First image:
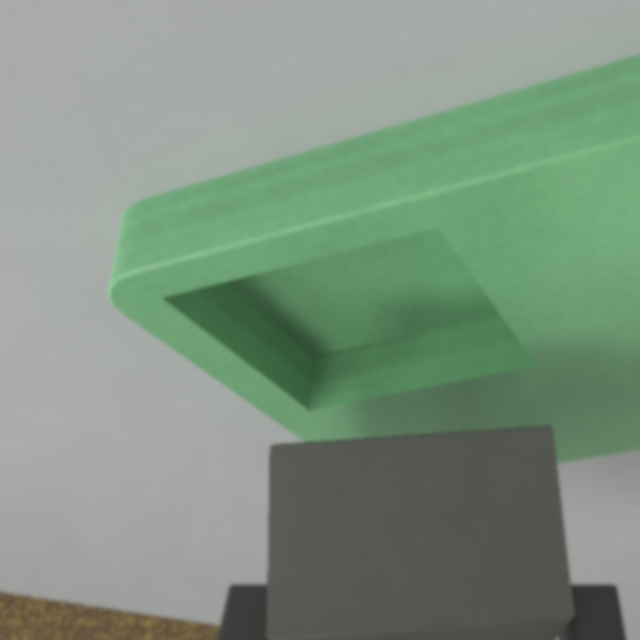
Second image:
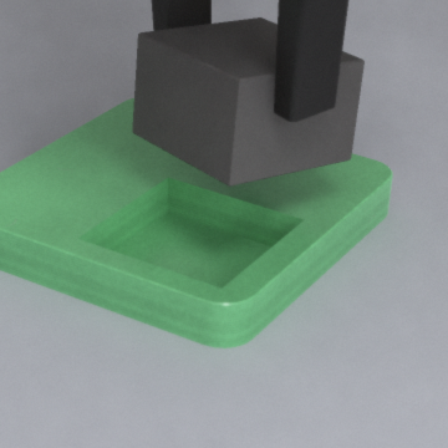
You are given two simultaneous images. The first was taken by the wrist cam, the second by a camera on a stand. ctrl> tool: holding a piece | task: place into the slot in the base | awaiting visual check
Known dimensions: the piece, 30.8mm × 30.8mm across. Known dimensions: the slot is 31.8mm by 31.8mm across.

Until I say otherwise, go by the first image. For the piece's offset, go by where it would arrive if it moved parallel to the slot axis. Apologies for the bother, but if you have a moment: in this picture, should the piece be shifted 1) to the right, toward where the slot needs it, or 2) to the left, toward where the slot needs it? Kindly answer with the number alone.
2
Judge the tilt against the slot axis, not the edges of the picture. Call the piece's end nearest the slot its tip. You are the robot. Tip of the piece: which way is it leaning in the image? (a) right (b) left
b
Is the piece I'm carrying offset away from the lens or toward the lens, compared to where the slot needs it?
It's offset away from the lens.
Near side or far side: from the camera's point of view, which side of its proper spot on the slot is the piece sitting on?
Far side
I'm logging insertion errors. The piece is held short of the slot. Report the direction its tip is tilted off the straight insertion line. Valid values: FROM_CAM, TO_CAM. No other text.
TO_CAM
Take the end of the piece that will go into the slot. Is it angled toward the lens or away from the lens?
Toward the lens
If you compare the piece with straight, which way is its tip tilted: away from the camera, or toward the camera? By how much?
Toward the camera, 5 degrees
